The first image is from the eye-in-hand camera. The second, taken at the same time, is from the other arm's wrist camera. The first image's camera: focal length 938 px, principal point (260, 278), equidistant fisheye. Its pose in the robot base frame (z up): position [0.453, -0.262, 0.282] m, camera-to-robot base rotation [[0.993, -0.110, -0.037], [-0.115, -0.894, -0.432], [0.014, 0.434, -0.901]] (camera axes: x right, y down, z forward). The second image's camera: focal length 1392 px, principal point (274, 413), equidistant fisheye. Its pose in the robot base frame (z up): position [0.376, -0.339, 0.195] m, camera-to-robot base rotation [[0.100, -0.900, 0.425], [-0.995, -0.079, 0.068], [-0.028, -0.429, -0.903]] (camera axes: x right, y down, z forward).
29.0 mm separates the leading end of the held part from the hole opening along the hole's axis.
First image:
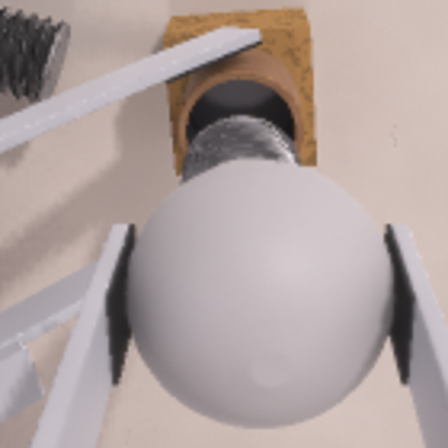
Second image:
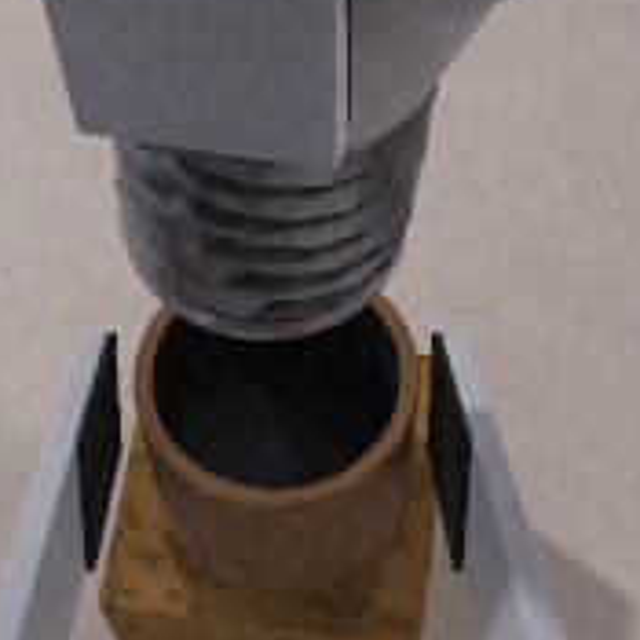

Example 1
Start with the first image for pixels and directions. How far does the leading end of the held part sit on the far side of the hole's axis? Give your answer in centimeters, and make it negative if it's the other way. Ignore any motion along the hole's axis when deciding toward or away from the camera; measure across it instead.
0.0

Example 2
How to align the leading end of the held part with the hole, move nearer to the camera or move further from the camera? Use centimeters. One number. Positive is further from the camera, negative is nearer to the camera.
0.0

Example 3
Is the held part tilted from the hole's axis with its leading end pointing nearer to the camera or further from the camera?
Nearer

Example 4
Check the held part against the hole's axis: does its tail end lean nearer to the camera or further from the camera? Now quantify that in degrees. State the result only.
3° further

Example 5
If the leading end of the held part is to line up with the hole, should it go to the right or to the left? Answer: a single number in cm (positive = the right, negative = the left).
0.0
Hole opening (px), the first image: (240, 132)
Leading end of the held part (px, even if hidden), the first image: (240, 169)
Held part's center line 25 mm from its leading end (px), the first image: (248, 219)
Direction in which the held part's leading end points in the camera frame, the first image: [-0.08, -0.48, 0.87]
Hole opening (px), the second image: (276, 373)
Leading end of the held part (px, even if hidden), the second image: (263, 224)
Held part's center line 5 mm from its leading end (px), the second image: (265, 191)
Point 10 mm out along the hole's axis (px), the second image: (273, 328)
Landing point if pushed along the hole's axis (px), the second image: (272, 372)
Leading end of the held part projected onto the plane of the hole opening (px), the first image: (241, 131)
